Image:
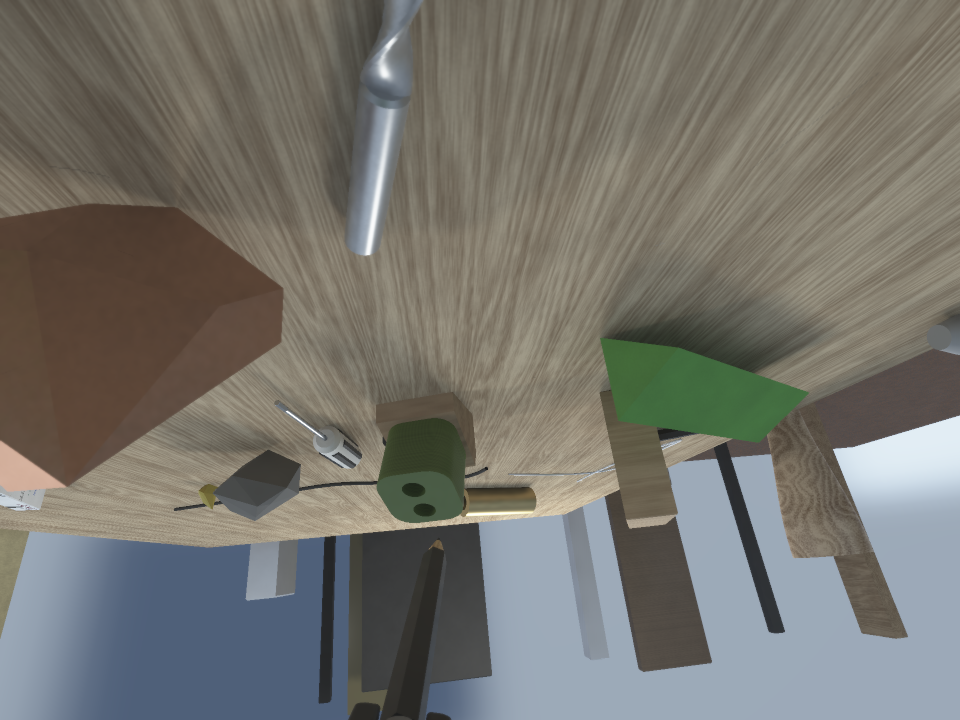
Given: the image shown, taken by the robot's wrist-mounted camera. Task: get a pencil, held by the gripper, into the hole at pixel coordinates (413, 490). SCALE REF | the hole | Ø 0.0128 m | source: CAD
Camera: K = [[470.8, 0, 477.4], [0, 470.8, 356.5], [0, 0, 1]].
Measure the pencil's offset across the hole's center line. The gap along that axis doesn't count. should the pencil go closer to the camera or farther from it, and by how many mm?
farther from the camera, 19.9 mm

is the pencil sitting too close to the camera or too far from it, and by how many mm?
too close to the camera, 19.9 mm

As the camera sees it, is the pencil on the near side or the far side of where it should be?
the near side

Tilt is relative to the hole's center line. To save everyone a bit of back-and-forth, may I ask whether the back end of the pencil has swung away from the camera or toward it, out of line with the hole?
Toward

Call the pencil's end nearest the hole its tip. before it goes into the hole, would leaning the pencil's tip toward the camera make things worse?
no

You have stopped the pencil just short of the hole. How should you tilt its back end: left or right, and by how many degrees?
Right, 4°

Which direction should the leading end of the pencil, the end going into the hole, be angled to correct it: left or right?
left

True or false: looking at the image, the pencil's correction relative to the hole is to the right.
False

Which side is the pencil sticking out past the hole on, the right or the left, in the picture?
right
